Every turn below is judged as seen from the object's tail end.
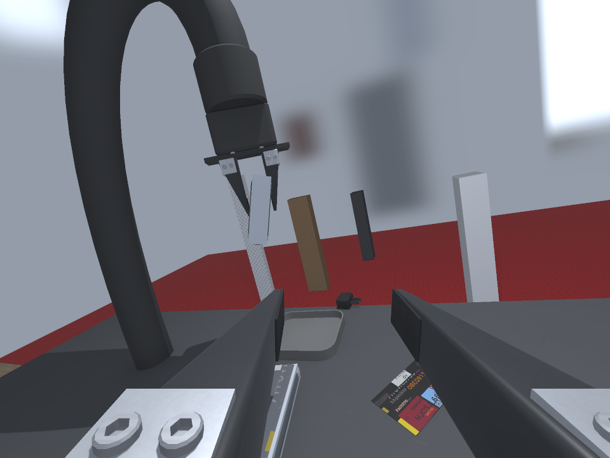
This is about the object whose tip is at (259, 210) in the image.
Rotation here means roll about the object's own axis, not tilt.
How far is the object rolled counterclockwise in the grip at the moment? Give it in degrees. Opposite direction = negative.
+17.2

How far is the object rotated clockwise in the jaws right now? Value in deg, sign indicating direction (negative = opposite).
-17.2
